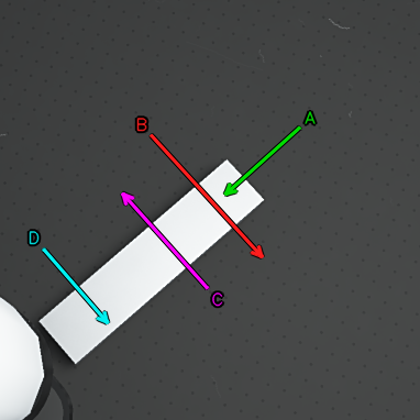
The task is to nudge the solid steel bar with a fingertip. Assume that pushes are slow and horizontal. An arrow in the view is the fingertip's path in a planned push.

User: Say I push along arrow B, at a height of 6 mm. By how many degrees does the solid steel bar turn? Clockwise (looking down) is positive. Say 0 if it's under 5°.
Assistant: 39
